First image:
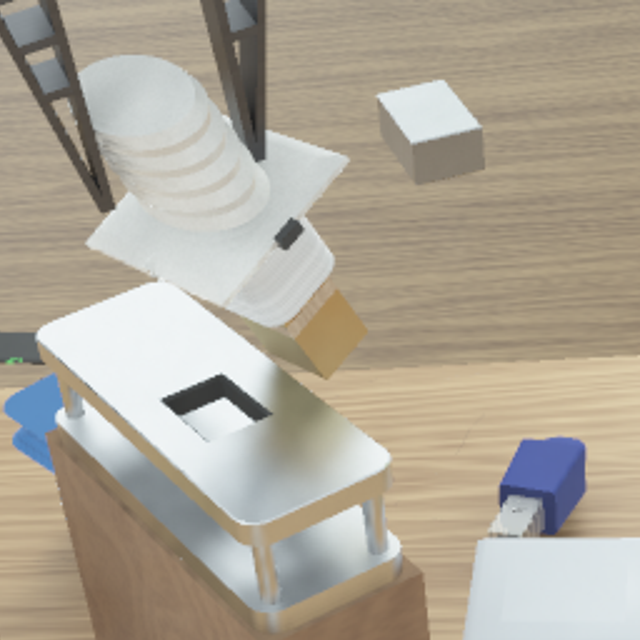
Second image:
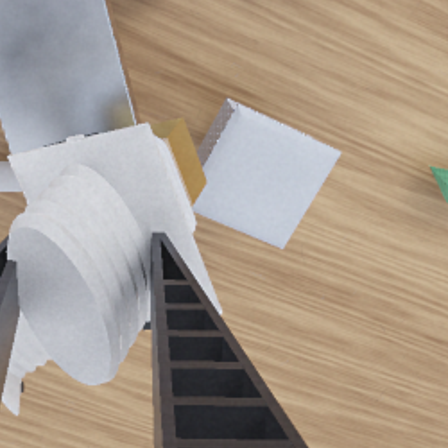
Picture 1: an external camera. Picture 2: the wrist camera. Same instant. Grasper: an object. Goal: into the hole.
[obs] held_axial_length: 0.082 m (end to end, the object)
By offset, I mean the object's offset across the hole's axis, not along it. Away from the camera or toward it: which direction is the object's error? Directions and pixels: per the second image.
Toward the camera.

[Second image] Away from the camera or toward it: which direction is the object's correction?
Away from the camera.

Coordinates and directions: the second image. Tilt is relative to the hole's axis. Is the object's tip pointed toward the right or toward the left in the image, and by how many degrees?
Toward the right, 26°

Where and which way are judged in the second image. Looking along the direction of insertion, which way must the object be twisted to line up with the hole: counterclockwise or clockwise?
clockwise

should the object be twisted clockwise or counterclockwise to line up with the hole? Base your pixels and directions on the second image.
clockwise

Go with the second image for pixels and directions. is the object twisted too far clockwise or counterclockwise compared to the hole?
counterclockwise

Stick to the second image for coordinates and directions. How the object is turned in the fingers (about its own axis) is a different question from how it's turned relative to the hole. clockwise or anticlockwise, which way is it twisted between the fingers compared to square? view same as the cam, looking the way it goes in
anticlockwise

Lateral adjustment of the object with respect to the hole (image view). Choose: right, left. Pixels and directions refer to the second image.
Left

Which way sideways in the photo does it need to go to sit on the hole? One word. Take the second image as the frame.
left

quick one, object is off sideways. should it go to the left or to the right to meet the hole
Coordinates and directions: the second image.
to the left
